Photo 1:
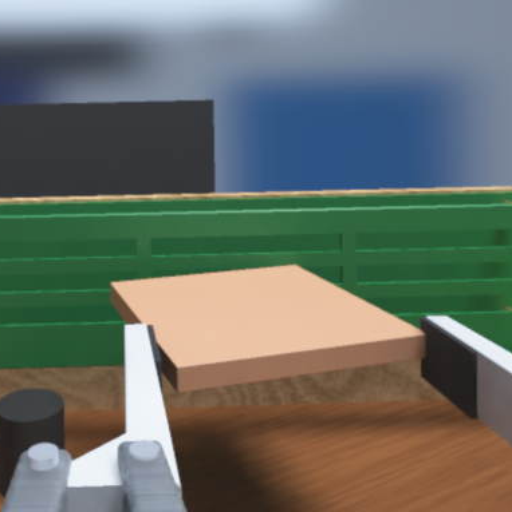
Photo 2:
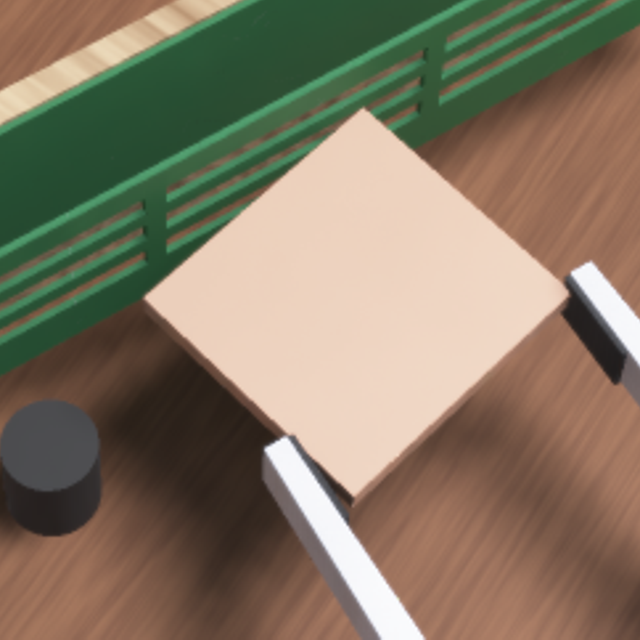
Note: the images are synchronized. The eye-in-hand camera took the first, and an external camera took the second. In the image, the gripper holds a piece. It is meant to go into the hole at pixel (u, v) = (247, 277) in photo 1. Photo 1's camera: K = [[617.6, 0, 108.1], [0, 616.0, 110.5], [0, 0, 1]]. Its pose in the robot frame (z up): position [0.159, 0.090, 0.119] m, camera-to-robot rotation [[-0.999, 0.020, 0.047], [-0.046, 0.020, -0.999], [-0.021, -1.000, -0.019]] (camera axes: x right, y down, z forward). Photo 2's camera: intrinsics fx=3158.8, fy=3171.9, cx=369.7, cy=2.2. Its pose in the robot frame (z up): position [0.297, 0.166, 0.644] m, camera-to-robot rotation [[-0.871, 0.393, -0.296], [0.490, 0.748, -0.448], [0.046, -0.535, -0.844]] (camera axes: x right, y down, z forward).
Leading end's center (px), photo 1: [206, 282]
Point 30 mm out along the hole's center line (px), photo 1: [272, 307]
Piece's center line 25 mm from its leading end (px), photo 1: [240, 308]
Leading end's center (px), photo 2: [254, 207]
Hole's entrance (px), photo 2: [297, 150]
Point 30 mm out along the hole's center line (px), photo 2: [373, 257]
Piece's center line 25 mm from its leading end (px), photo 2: [338, 284]
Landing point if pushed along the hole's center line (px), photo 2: [236, 181]
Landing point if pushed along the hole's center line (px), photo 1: [202, 275]
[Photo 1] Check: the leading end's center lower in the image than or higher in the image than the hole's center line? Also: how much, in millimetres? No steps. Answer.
0.7 mm higher
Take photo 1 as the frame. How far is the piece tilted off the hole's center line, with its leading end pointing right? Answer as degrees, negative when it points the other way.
-13
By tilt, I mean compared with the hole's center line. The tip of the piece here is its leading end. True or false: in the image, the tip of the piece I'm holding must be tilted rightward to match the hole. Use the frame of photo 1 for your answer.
True
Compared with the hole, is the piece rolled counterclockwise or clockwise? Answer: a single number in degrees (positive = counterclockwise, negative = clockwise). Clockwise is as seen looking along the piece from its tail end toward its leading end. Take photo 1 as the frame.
0
